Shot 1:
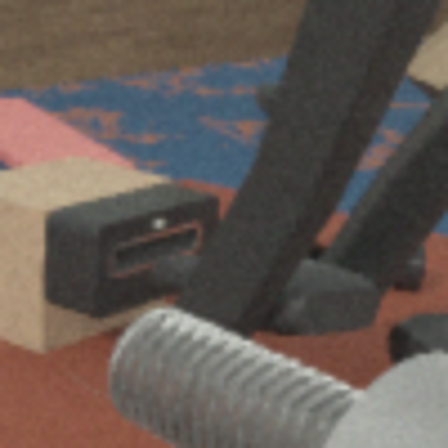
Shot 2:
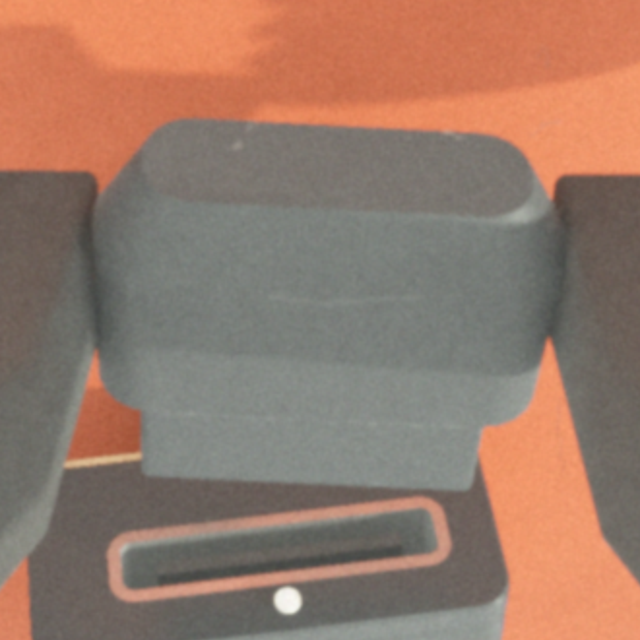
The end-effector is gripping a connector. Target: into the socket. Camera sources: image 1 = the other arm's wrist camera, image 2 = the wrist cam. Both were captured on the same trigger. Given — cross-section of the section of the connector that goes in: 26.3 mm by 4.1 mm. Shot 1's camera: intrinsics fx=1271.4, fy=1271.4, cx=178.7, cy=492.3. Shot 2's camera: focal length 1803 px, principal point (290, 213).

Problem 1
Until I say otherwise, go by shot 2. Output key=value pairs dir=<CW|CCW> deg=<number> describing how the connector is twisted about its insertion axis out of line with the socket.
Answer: dir=CW deg=9
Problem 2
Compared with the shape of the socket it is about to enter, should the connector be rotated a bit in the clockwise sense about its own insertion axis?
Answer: No
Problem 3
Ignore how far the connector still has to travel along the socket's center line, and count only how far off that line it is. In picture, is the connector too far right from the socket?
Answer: Yes
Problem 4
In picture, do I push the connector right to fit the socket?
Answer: No
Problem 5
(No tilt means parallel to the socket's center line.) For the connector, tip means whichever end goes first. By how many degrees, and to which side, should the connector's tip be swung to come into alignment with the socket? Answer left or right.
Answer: 4 degrees, right
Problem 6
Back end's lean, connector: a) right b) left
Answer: a
